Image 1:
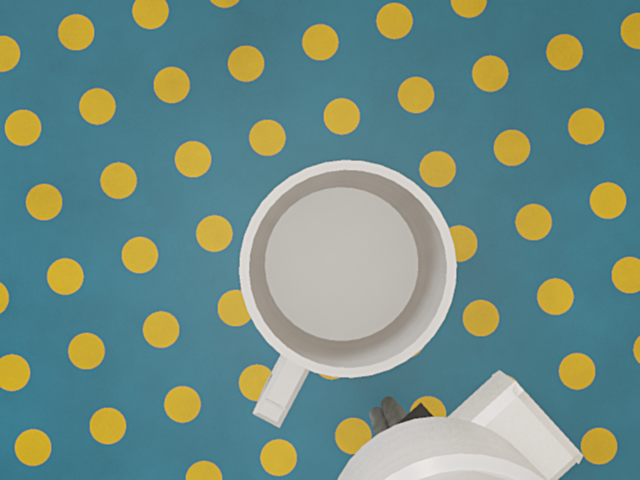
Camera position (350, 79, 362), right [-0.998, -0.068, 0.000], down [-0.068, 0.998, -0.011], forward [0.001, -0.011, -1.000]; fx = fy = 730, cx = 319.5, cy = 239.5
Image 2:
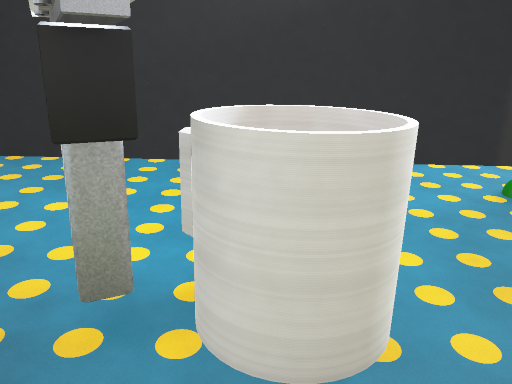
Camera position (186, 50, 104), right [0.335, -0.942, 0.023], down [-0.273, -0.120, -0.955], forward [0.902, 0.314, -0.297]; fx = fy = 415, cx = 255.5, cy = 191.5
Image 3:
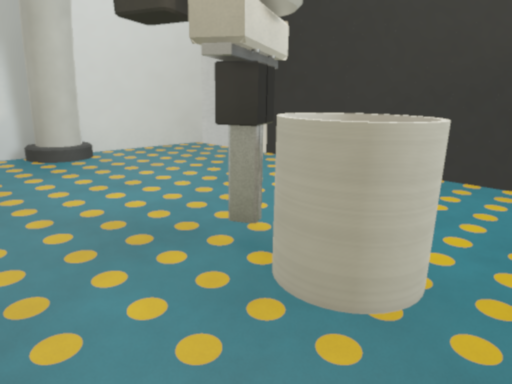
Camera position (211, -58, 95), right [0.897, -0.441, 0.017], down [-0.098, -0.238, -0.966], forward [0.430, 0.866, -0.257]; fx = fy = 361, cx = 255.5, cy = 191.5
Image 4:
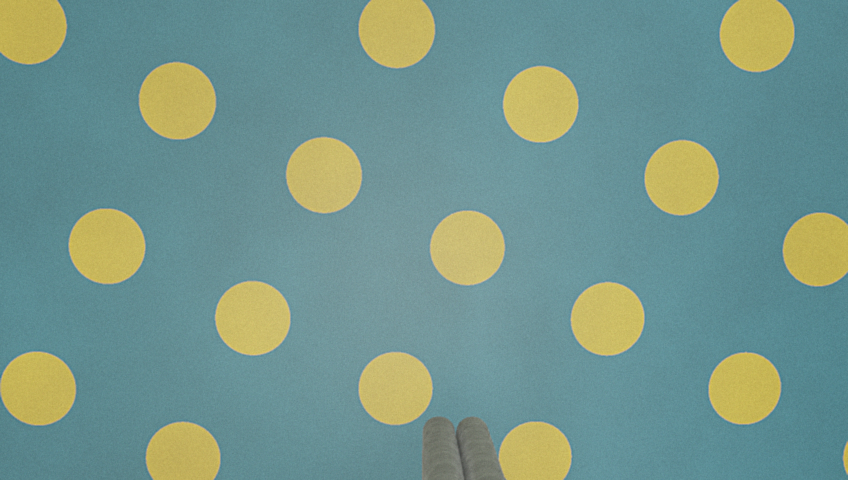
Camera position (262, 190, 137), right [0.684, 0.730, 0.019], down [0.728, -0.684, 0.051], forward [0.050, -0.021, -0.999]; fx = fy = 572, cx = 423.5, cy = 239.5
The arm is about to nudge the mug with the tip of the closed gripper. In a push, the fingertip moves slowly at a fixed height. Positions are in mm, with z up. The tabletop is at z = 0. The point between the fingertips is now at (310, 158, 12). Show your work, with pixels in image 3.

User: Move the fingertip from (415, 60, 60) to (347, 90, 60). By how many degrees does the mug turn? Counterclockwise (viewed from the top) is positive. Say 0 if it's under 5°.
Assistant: Center of mass: (347, 207)
Path: (494, 166) to (361, 164)
Looking along the push, its line passes 1 mm right of the center of mass.
That leaves almost no lever to turn it.
Answer: 0
